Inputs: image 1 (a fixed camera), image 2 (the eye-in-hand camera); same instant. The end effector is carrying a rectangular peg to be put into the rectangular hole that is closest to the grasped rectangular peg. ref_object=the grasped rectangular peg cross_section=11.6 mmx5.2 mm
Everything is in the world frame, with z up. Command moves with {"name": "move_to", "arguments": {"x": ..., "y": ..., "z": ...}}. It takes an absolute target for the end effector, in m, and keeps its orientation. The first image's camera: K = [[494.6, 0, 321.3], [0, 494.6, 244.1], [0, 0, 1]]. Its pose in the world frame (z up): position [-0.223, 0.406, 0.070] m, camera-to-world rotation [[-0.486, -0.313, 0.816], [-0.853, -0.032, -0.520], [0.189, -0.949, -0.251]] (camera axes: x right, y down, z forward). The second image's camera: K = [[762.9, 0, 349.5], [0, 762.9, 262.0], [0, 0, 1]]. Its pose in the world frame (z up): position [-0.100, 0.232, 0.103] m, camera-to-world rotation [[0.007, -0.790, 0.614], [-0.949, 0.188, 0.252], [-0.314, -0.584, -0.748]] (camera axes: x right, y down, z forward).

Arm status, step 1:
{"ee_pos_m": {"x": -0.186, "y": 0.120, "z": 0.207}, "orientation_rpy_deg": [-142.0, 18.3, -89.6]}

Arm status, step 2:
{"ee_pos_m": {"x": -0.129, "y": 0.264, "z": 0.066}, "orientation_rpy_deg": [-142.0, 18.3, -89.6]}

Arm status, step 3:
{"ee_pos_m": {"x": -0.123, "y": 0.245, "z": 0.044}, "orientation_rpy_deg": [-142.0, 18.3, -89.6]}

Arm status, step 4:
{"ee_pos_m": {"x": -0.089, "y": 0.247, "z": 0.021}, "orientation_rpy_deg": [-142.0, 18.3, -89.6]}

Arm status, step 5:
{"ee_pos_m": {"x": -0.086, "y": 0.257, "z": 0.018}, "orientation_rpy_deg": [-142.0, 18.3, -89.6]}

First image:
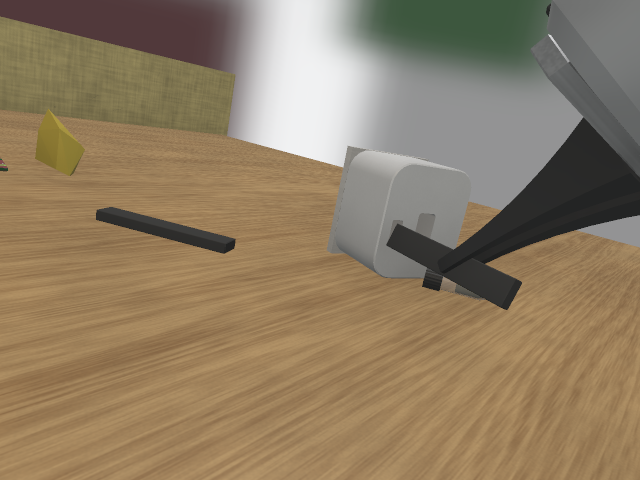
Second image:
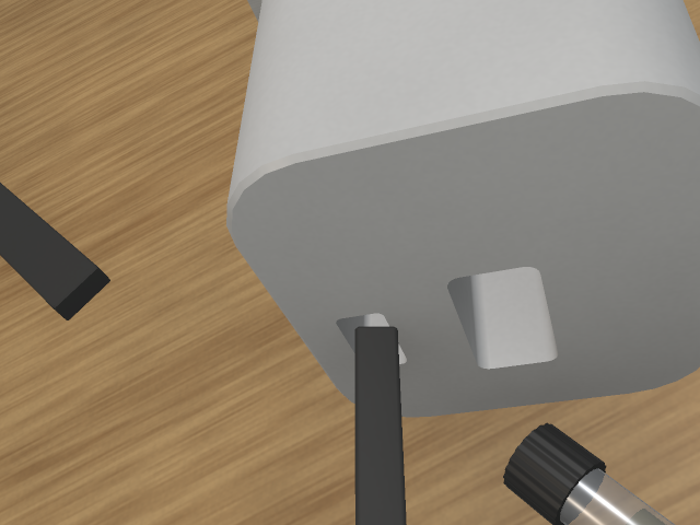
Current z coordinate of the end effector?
0.018

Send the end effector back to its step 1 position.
{"name": "move_to", "arguments": {"x": -0.186, "y": 0.120, "z": 0.207}}
